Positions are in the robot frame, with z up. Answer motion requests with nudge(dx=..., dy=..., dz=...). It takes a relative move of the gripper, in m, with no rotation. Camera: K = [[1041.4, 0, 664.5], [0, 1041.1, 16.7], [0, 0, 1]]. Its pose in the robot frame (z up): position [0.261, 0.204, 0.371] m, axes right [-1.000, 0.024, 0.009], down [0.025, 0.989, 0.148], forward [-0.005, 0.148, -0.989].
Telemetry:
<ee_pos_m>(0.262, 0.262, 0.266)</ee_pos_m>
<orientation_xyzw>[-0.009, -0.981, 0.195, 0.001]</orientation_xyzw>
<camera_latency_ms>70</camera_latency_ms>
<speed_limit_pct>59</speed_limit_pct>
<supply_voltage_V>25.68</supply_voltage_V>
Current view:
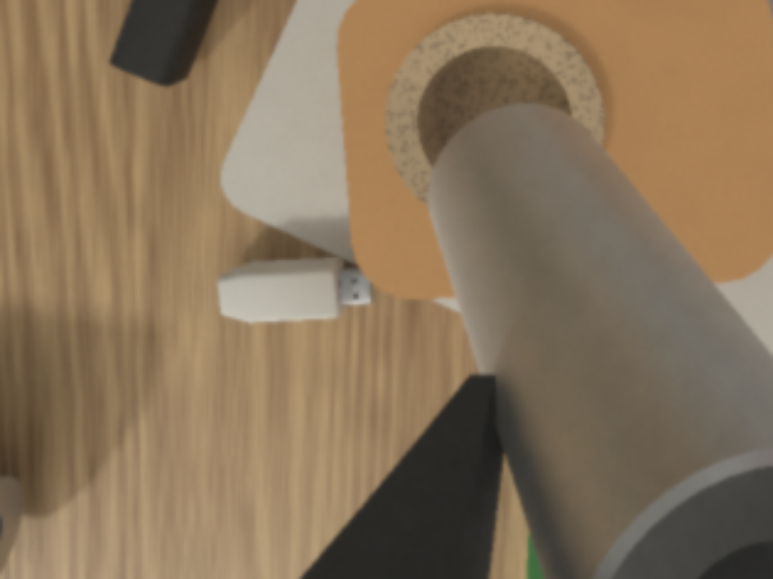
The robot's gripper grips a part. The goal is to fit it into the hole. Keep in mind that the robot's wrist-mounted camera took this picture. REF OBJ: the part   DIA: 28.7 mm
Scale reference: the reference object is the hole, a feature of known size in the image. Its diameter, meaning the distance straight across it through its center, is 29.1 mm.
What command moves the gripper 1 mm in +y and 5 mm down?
nudge(dx=0.000, dy=0.001, dz=-0.005)
